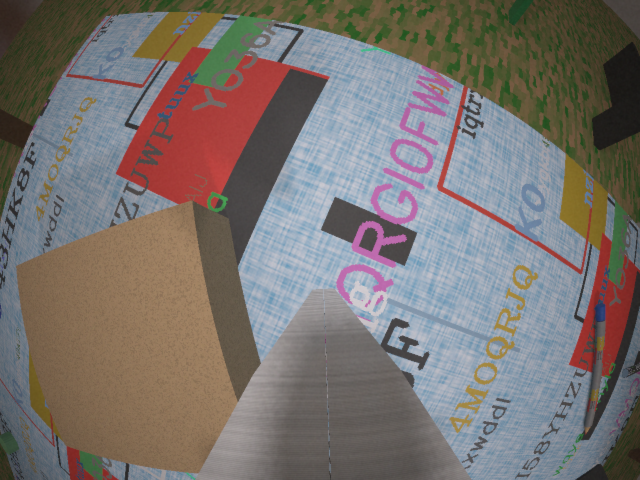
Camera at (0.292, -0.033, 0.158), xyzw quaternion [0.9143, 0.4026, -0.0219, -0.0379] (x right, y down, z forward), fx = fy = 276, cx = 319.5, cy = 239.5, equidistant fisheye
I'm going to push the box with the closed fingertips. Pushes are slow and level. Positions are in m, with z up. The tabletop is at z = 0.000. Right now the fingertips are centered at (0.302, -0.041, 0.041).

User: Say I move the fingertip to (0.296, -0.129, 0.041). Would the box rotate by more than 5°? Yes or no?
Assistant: Yes

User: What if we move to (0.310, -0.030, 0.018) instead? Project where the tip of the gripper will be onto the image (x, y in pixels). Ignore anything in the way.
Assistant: (350, 284)

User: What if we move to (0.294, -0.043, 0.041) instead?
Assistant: (307, 282)

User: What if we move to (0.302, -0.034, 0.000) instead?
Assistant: (332, 278)

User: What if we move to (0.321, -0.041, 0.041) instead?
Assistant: (353, 325)

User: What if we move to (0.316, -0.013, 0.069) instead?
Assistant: (415, 274)

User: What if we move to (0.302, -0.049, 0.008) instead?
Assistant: (312, 296)

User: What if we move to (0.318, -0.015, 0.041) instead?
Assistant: (393, 279)
